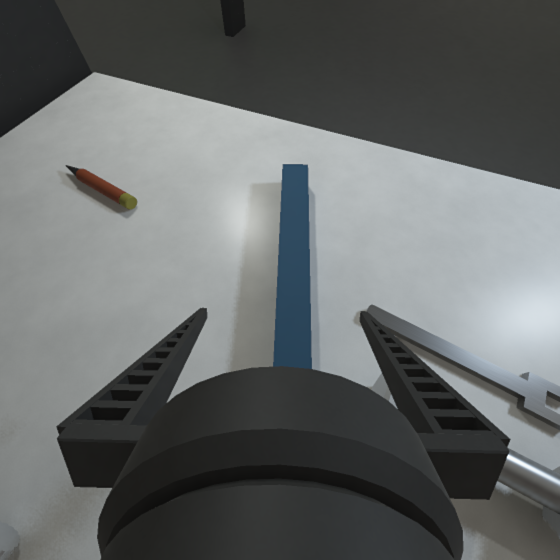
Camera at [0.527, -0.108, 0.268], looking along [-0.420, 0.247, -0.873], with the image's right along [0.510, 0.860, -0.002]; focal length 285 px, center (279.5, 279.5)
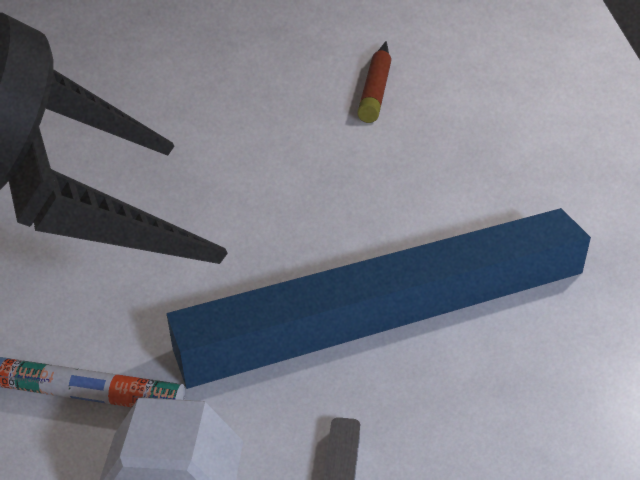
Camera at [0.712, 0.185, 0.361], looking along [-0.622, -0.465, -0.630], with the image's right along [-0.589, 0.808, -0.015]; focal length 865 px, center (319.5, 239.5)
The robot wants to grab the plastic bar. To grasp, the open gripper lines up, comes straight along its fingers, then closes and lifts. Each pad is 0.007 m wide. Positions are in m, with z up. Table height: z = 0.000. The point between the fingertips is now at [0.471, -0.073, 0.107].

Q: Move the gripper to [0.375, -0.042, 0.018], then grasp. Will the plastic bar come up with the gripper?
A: No

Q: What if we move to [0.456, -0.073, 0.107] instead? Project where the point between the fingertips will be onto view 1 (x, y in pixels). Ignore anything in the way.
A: [271, 295]

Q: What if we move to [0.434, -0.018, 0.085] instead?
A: [319, 253]

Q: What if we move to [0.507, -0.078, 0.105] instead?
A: [308, 371]

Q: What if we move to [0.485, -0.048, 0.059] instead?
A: [321, 337]
